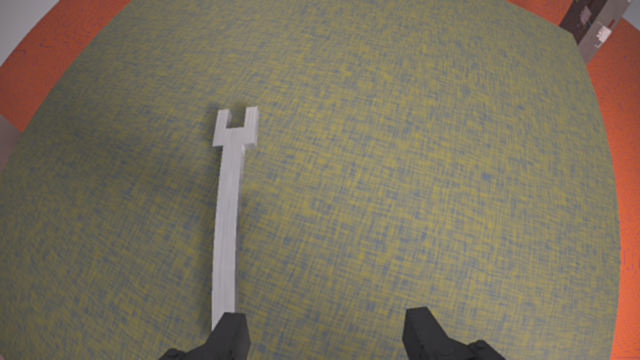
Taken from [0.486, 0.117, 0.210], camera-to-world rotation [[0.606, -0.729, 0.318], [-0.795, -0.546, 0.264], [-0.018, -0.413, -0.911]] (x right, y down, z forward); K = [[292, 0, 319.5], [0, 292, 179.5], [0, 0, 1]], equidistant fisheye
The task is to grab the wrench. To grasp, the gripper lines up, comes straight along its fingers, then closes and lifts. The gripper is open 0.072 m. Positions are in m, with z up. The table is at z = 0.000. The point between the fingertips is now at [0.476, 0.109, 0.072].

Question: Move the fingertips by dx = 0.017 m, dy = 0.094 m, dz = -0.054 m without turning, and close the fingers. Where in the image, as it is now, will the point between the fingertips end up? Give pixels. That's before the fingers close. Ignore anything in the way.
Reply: [233, 217]

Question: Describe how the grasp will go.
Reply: The fingers miss it, and close on air.

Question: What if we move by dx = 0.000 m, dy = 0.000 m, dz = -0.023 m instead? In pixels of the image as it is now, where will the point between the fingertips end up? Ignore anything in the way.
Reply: [326, 326]

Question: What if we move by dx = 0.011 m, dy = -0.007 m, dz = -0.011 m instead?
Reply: [351, 318]

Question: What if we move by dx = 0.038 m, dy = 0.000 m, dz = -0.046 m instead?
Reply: [362, 275]
